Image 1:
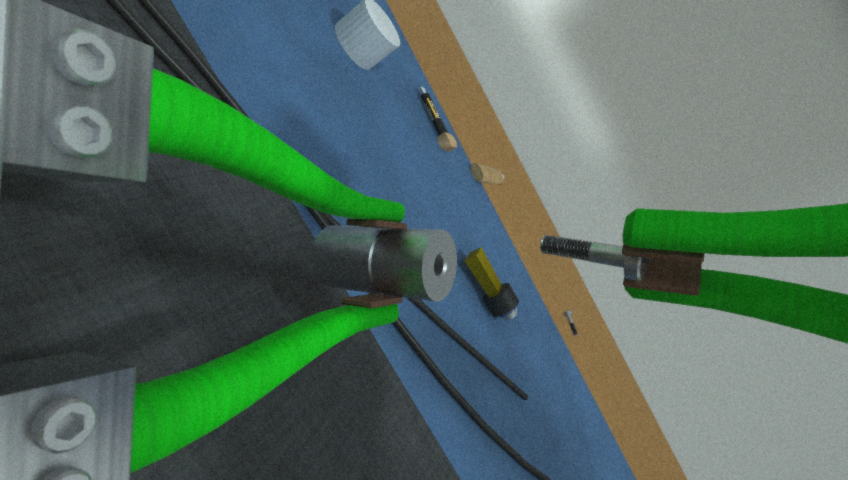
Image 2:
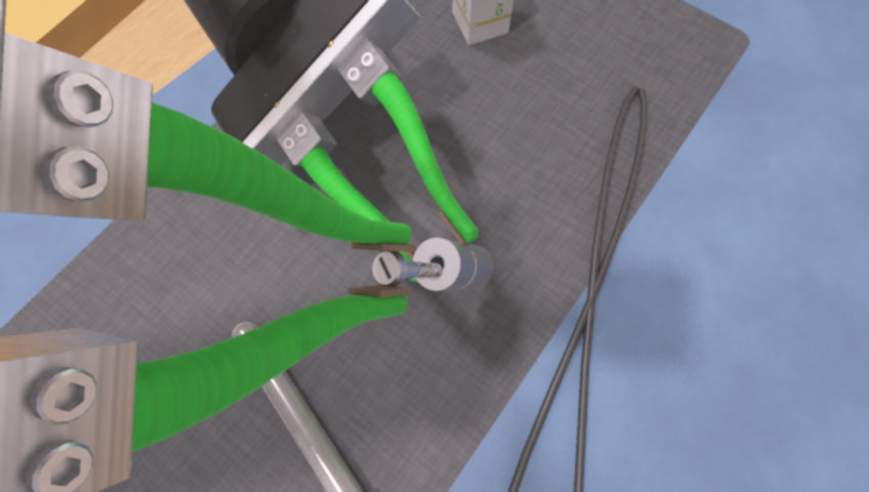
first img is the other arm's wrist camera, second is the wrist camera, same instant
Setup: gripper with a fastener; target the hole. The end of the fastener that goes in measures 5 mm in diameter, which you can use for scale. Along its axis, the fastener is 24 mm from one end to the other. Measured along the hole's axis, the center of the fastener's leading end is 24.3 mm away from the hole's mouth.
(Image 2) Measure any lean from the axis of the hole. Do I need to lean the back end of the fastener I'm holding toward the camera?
Yes.
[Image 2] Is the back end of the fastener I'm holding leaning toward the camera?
No.
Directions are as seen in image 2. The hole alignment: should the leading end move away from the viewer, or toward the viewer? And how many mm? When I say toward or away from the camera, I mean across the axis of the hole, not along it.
11 mm away
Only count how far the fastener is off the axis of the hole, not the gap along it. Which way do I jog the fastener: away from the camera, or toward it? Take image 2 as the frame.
away
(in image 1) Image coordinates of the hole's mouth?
(440, 265)
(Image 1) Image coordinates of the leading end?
(544, 243)
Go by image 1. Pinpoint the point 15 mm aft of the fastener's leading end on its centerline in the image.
(604, 253)
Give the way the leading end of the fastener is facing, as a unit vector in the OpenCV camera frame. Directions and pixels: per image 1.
[-0.79, -0.15, 0.59]
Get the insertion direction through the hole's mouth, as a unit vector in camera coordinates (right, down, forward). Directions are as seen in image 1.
[-0.86, -0.05, 0.50]
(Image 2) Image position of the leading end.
(436, 271)
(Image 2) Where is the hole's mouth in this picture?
(435, 264)
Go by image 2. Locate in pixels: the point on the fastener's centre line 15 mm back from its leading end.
(406, 269)
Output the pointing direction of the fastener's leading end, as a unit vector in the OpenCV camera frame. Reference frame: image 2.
[0.54, 0.08, 0.84]
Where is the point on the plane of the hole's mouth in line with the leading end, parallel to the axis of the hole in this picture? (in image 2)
(465, 273)
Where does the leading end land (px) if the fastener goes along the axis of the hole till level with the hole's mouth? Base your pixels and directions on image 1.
(458, 239)
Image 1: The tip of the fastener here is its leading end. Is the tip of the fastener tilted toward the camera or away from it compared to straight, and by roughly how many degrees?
Away from the camera, 6°
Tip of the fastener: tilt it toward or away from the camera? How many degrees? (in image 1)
Toward, 6°
